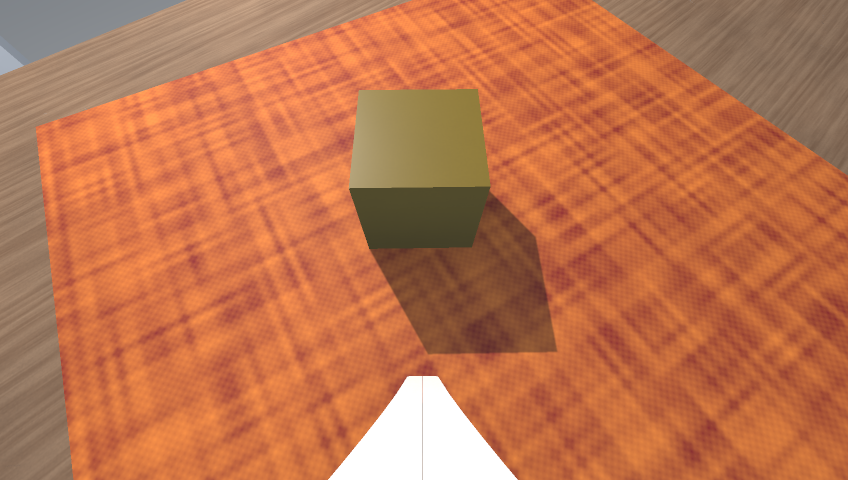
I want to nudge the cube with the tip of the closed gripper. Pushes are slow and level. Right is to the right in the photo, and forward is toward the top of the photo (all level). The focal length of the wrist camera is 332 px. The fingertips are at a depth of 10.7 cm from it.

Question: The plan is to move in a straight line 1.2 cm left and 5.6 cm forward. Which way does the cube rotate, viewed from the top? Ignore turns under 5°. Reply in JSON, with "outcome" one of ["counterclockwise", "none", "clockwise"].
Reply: {"outcome": "clockwise"}

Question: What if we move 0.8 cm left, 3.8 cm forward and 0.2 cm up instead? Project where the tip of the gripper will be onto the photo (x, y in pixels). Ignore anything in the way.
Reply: (402, 268)

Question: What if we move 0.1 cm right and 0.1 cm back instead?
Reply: (426, 382)

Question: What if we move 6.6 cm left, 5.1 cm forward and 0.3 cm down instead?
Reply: (256, 242)
